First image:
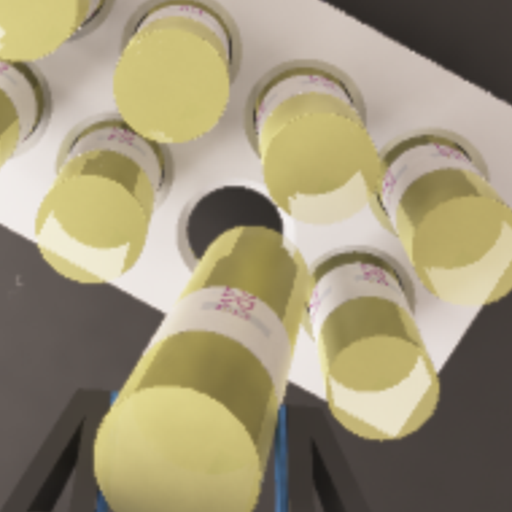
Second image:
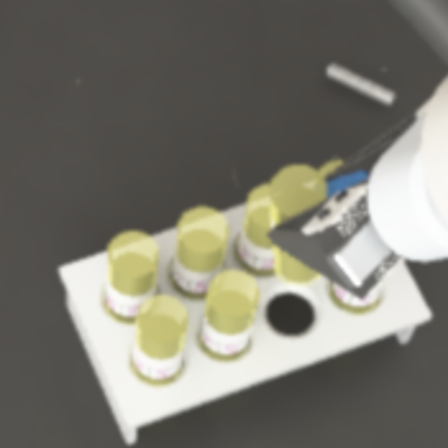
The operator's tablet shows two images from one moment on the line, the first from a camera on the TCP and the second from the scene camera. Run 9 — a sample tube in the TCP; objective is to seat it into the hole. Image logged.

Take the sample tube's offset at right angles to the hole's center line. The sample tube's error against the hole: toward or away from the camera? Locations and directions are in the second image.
Away
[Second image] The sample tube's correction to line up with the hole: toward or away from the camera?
Toward
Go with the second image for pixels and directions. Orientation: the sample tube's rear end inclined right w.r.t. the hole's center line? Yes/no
No
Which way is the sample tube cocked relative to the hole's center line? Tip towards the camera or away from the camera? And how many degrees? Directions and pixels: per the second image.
Away, 7 deg
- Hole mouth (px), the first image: (235, 235)
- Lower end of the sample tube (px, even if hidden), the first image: (255, 277)
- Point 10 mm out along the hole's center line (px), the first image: (235, 253)
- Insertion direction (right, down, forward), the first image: [0.07, -0.17, 0.98]
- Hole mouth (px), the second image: (291, 311)
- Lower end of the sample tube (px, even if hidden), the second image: (299, 265)
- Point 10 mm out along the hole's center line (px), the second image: (294, 299)
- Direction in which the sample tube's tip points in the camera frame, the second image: [0.11, 0.27, 0.96]
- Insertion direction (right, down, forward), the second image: [-0.04, 0.36, 0.93]
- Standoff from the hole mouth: 30.1 mm
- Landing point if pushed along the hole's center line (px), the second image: (289, 300)
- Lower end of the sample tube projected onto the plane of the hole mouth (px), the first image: (251, 220)
